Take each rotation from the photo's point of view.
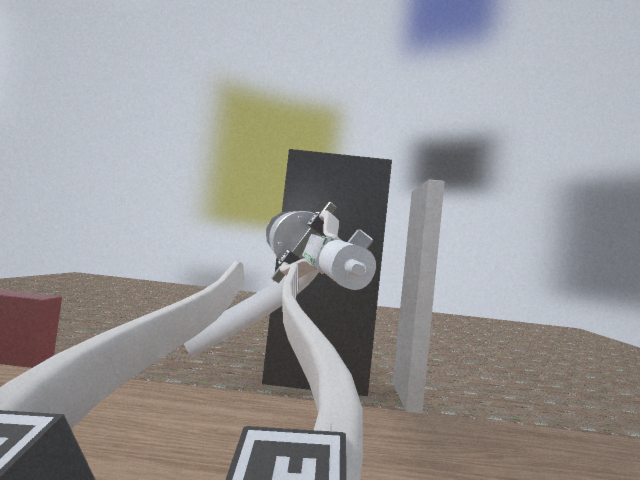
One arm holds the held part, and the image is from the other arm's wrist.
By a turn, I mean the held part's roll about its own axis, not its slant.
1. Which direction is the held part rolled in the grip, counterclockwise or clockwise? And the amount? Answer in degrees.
15 degrees counterclockwise
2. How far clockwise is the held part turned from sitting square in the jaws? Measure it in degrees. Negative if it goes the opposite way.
-15
